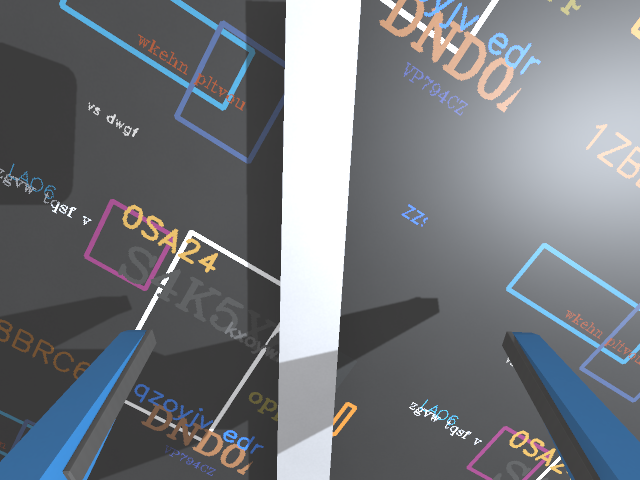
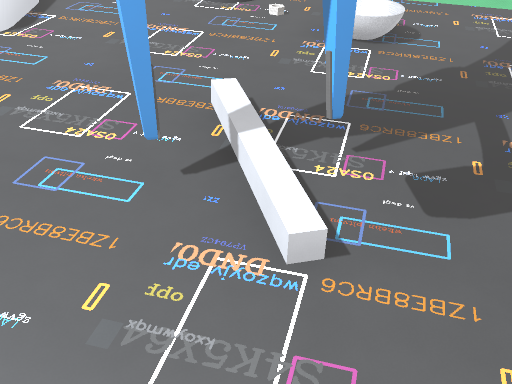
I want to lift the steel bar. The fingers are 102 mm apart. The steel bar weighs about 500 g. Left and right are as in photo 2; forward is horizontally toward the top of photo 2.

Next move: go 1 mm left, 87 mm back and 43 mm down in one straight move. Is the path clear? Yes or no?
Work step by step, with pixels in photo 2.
Path of the gripper's tip: [247, 127] to [242, 284]
Height above the table: 25 mm to -17 mm
After 57 mm, a finger hits the table at [333, 197].
Answer: No
